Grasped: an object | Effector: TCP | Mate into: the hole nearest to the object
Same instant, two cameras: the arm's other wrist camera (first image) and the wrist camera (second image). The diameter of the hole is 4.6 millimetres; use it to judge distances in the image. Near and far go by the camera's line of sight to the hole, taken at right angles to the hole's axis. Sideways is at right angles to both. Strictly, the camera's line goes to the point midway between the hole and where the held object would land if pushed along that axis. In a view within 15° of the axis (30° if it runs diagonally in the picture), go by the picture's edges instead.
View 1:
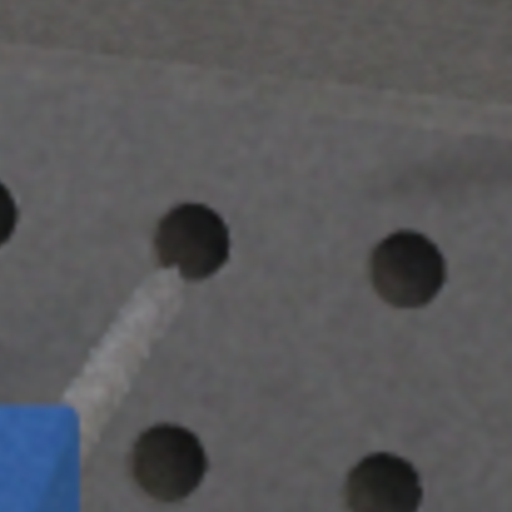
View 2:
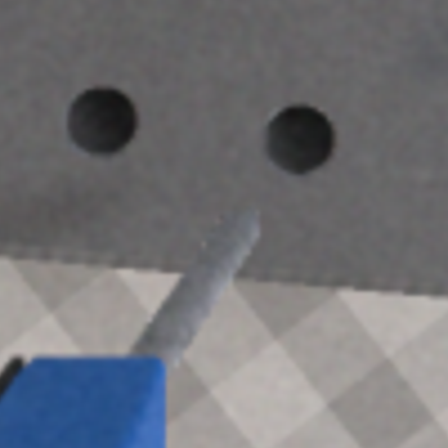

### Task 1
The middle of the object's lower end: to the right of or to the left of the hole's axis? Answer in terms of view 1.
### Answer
Right
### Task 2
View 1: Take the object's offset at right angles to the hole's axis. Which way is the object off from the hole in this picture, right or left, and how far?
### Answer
Right, 1.6 mm
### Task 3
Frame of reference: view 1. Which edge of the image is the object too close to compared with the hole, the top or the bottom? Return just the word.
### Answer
top
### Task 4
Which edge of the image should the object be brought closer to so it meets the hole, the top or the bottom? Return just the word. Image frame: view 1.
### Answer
bottom
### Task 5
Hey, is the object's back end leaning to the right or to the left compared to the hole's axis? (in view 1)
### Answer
Right
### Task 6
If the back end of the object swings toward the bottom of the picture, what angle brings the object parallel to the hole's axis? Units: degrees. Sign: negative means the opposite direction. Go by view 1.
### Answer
-1
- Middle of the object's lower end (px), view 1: (175, 269)
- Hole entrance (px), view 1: (191, 244)
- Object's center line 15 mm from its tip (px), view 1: (113, 365)
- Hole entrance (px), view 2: (298, 141)
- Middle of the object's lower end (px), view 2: (252, 209)
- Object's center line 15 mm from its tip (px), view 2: (196, 292)
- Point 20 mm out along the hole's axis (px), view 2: (248, 247)
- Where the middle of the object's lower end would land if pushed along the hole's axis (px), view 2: (275, 161)
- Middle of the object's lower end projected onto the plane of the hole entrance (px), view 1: (216, 221)
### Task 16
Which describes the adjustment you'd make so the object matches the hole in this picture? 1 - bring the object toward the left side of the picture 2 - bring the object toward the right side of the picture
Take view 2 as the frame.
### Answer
2
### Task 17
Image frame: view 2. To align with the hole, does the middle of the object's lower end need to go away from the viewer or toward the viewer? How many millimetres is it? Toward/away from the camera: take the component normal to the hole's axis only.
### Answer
1.9 mm toward
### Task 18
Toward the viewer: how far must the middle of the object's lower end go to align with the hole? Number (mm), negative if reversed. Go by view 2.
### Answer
+1.9
